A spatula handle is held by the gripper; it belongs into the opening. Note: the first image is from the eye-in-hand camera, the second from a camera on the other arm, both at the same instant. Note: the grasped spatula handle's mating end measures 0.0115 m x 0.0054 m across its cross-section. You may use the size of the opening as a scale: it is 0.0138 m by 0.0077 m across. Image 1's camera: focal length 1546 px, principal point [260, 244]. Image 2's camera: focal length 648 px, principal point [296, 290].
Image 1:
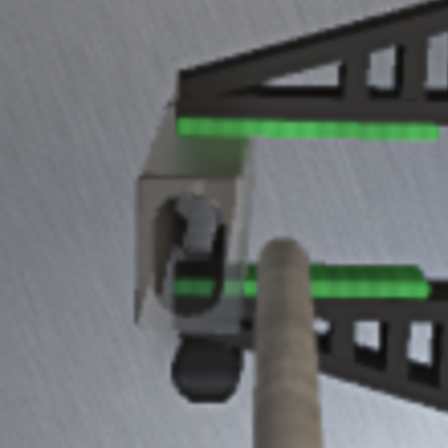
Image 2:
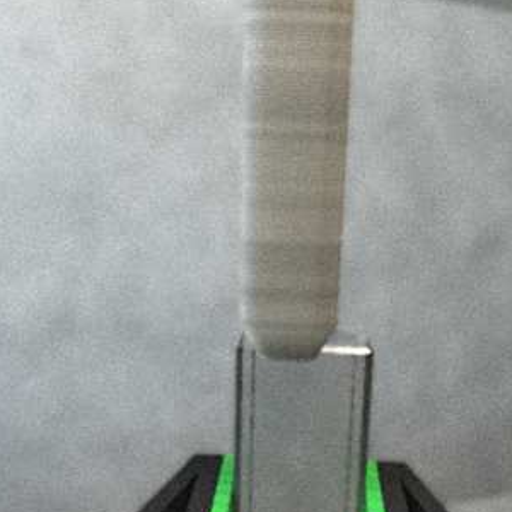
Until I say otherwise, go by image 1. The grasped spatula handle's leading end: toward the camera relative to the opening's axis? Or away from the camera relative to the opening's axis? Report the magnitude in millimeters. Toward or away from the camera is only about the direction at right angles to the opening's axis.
1.2 mm away
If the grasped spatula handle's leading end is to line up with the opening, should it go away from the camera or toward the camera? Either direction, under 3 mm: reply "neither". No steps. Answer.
neither
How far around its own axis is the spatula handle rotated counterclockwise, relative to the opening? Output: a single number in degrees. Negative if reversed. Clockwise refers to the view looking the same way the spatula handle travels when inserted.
0.0
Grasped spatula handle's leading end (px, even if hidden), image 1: [281, 278]
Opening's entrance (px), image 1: [188, 255]
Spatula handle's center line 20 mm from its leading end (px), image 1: [283, 342]
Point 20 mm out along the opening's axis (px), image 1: [174, 317]
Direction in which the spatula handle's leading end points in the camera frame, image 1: [0.01, -0.28, 0.96]
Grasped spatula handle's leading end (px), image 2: [287, 356]
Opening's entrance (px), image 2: [305, 334]
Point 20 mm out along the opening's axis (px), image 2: [311, 182]
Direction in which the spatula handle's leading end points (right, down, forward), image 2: [-0.04, 0.97, 0.22]
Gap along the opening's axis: 0.2 mm
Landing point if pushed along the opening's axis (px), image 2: [287, 357]
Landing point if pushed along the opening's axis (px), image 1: [282, 277]
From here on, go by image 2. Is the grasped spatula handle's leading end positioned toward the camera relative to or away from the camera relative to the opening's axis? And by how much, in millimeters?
10.0 mm toward
